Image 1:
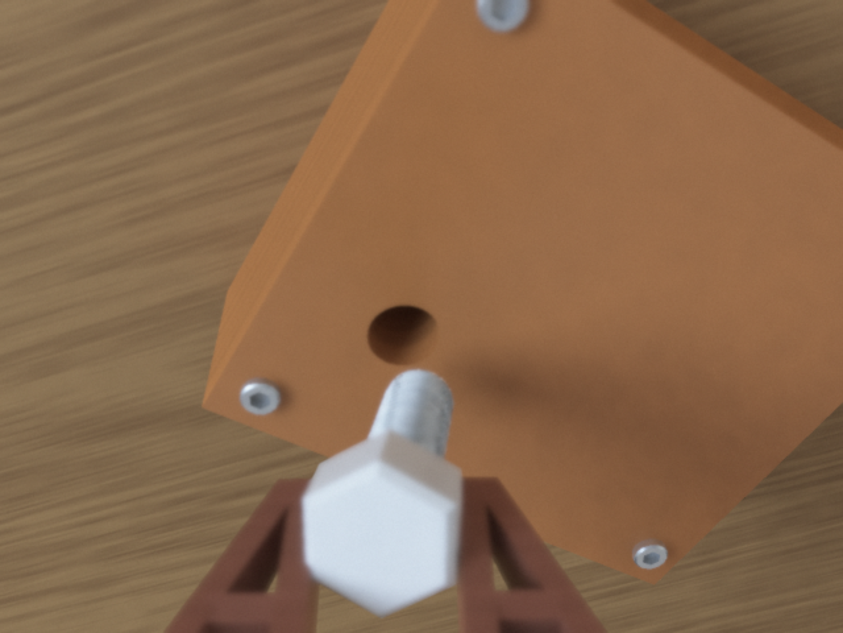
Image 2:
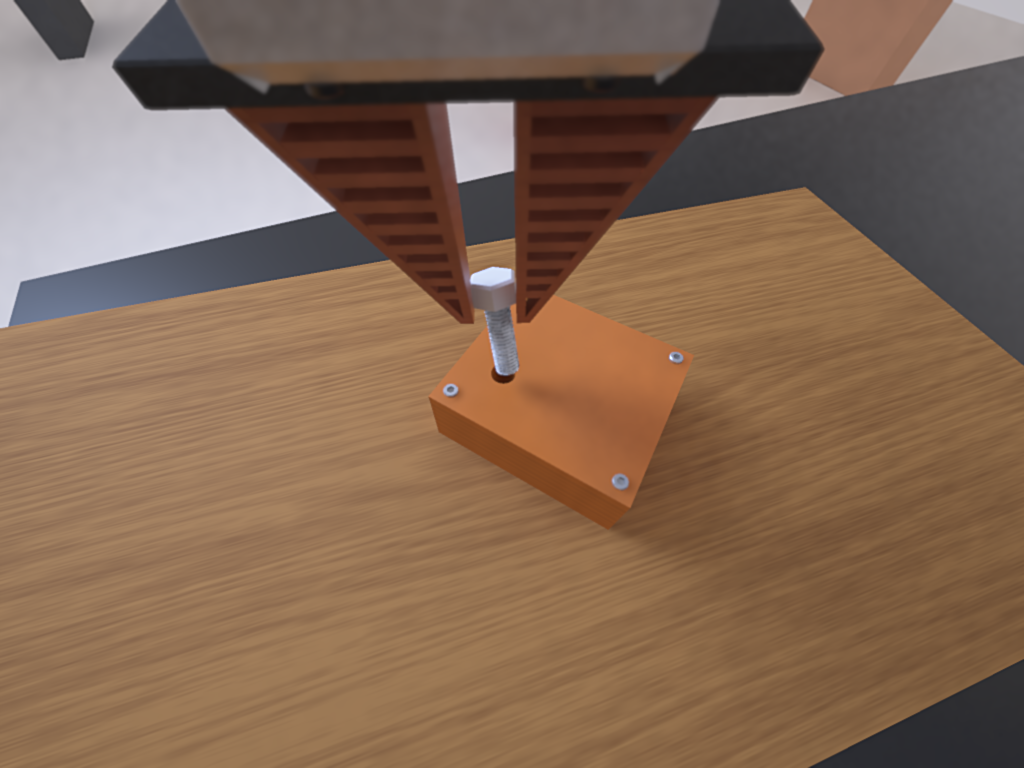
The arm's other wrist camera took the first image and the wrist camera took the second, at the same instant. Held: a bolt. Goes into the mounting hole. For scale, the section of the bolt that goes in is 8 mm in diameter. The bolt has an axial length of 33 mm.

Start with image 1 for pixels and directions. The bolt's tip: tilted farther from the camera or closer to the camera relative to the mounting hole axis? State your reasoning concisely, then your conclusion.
Tip at (419, 400)
30 mm back along its center line: (383, 529)
If it were straight, that would be at (439, 613)
The difference has a component of 73.1 px closer to the camera
At about 7.93 px/mm, that's 73.1 / 7.93 = 9.2 mm
Its back end leans asin(9.2 / 30) = 18° that way, so its tip points farther from the camera
So: farther

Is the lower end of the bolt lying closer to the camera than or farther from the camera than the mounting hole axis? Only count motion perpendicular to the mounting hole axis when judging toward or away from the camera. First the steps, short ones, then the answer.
Image 1: tip at (419, 400), mounting hole at (403, 335)
Image 2: tip at (507, 368), mounting hole at (503, 373)
Let g be the gap along the axis, d the offset away from image 1's camera, and s the offset to the right in image 1
s ≈ 1.2 mm
In image 1 it looks 7.5 mm out along the axis: 0.57 g + 0.82 d - 0.01 s = 7.5
In image 2 it looks 1.7 mm out along the axis: 0.57 g - 0.82 d + 0.06 s = 1.7
Solving: g = 8.0 mm, d = 3.6 mm
So: farther

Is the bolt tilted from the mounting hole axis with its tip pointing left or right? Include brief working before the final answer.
Tip at (419, 400)
30 mm back along its center line: (383, 529)
If it were straight, that would be at (439, 613)
The difference has a component of 47.9 px left
At about 11.64 px/mm, that's 47.9 / 11.64 = 4.1 mm
Its back end leans asin(4.1 / 30) = 8° that way, so its tip points right
So: right
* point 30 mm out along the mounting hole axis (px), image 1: (418, 518)
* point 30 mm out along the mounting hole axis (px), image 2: (504, 315)
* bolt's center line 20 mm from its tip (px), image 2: (498, 315)
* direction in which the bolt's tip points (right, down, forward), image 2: [0.13, 0.76, 0.63]
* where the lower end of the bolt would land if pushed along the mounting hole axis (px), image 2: (507, 381)
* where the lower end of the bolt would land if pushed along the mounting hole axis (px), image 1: (415, 359)

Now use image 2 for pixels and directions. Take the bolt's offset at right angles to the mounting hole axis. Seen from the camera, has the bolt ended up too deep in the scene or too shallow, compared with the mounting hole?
Too shallow

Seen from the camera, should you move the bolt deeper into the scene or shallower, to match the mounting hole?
Deeper

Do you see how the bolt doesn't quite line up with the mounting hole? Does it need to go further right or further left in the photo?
It needs to go further left.
